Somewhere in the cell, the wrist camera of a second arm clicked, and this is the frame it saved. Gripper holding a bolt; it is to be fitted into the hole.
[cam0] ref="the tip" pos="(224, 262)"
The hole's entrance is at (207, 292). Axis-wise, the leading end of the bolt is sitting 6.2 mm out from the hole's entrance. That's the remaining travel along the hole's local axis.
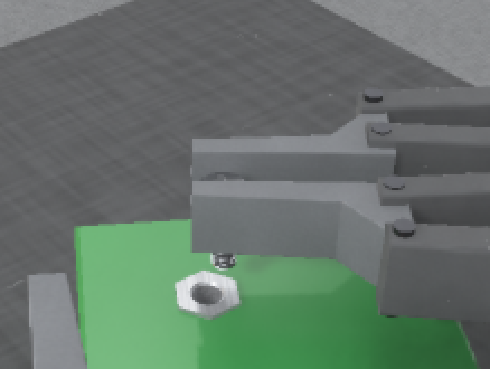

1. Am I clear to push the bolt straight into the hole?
Not yet. Swing the bolt's top 2° to the right, pivoting on its tip. Shift the bolt 3.8 mm to the left and 4.0 mm nearer to the camera. Then guide it straight in.
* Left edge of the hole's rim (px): (192, 292)
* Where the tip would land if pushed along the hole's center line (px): (223, 282)
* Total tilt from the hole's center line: 3°
